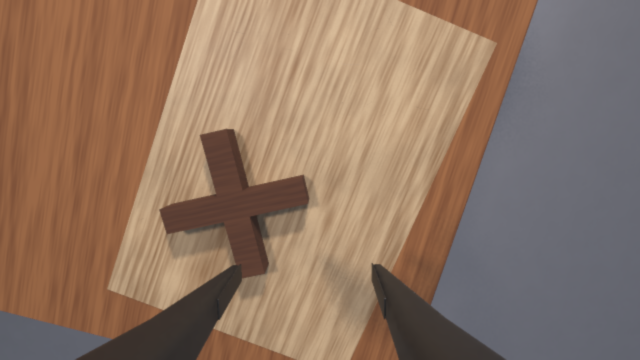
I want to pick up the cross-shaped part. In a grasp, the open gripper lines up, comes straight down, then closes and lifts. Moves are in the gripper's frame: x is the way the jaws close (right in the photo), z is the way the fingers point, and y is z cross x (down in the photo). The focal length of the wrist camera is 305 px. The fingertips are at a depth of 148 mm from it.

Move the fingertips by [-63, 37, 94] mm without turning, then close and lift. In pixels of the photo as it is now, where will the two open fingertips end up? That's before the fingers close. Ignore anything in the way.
[198, 265] and [275, 264]

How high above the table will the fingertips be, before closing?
10 mm

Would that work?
Yes
